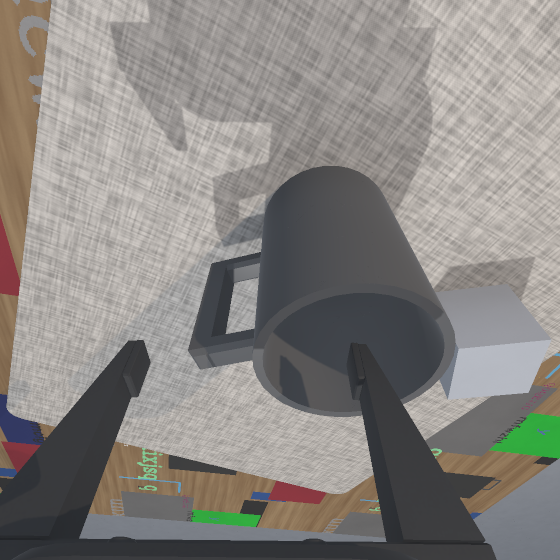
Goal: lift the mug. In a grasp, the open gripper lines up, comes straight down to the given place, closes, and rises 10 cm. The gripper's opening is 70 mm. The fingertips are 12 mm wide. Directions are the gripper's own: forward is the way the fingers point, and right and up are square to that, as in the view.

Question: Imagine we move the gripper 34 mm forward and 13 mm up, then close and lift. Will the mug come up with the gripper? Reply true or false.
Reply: true
